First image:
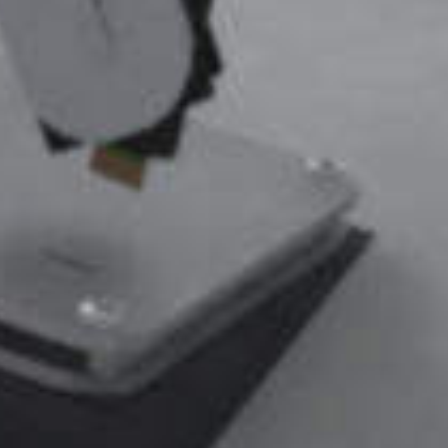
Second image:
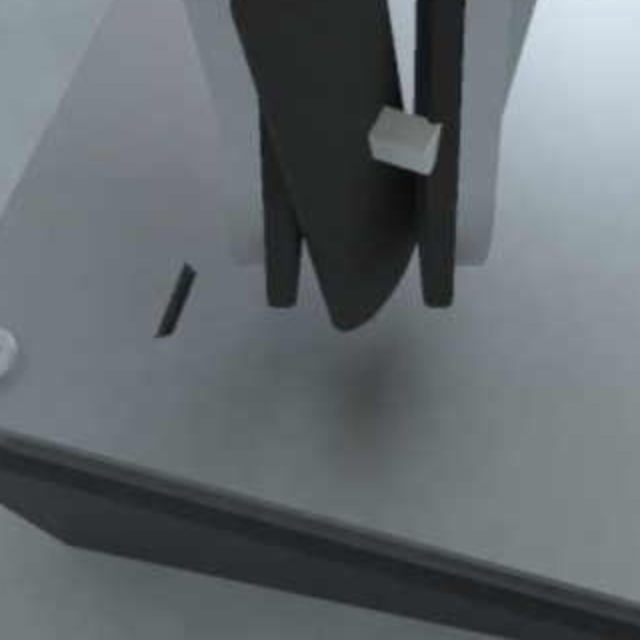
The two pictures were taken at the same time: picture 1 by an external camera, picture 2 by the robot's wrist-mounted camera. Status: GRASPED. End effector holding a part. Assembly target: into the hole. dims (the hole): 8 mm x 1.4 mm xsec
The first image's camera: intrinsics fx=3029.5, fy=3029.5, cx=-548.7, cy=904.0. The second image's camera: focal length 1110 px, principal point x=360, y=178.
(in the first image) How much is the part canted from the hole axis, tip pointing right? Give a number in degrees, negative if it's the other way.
+3
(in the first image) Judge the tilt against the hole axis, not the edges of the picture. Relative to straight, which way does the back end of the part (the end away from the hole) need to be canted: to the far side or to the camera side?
Far side
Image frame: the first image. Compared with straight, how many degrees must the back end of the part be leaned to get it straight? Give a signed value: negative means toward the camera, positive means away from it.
+6°
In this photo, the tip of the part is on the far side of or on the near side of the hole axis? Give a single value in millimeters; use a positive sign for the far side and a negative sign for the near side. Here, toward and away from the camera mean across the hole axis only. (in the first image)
+18.6
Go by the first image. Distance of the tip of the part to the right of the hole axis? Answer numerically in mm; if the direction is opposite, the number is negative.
+2.5
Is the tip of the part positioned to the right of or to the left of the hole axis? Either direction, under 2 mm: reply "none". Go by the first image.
Right
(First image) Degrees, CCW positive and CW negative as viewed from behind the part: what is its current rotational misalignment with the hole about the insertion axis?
-10°
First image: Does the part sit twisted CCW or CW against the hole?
It sits twisted 10° CW.
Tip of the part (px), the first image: x=117, y=180
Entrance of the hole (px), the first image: x=73, y=262
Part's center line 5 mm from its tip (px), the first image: x=126, y=141
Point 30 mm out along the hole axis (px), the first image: x=141, y=9
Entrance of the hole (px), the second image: x=177, y=300
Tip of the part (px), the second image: x=382, y=291
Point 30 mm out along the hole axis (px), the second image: x=108, y=107
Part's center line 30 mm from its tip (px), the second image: x=331, y=67
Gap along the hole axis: 4.8 mm
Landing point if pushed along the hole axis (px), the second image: x=382, y=314
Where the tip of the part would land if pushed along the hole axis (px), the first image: x=107, y=217
